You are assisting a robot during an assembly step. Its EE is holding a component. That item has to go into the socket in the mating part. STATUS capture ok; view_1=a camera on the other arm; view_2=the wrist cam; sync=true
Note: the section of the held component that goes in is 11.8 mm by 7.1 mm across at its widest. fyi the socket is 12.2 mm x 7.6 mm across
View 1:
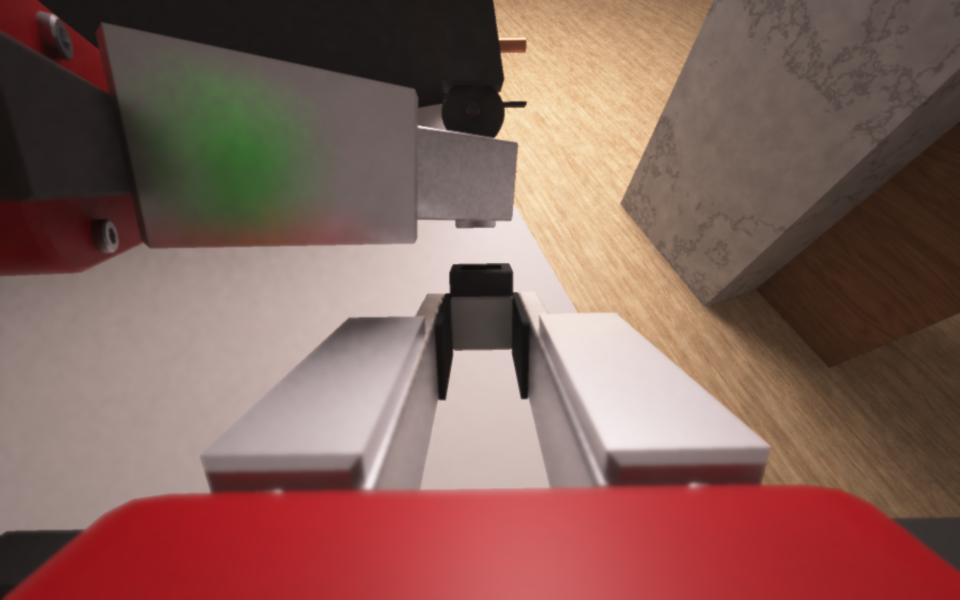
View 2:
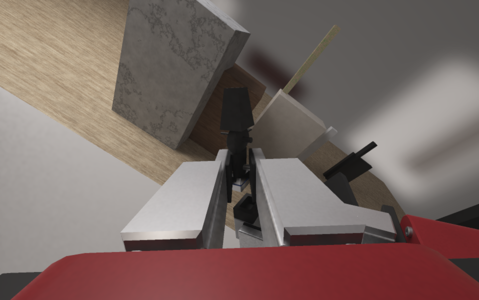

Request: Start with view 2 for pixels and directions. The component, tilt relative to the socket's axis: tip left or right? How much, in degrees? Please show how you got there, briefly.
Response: Tip at [240, 186]
50 mm back along its center line: [236, 101]
If it were straight, that would be at [234, 101]
The difference has a component of 2.5 px right
At about 1.95 px/mm, that's 2.5 / 1.95 = 1.3 mm
Its rear end leans asin(1.3 / 50) = 1° that way, so its tip points left
Final answer: 1° left
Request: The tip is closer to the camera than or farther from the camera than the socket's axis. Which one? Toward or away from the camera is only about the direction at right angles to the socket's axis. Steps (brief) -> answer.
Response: View 2: tip at [240, 186], socket at [249, 202]
View 1: tip at [475, 226], socket at [481, 267]
Let g be the gap along the axis, d the offset away from view 2's camera, and s the offset to the right in view 2
s ≈ -4.5 mm
In view 2 it looks 9.6 mm out along the axis: 0.81 g + 0.59 d + 0.01 s = 9.6
In view 1 it looks -1.5 mm across the axis (right is positive): 0.86 d + 0.5 s = -1.5
Solving: g = 11.3 mm, d = 0.9 mm
Final answer: Farther
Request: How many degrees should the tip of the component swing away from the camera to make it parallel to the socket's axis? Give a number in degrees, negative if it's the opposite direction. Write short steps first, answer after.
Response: If it were straight, the component would be seen about 59° from end-on
It's seen about 58° from end-on
Its rear end leans 59 - 58 = 1° closer to the camera, so its tip points farther from the camera
Final answer: -1
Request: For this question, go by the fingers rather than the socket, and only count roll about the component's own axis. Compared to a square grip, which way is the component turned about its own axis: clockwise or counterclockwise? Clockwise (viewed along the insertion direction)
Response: Clockwise
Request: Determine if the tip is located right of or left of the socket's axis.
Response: Left
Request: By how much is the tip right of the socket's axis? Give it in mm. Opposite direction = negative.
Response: -4.5
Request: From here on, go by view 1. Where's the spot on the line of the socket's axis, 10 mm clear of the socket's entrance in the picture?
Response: [480, 232]
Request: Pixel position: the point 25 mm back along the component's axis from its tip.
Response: [473, 134]
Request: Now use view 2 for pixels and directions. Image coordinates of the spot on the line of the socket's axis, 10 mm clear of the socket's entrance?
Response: [248, 188]
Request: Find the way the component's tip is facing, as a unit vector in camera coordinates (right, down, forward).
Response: [0.04, 0.94, 0.35]
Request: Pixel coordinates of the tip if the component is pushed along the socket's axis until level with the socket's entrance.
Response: [241, 201]
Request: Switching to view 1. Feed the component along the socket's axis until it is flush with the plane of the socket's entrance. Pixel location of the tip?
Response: [476, 264]
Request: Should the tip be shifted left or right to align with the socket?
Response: Right
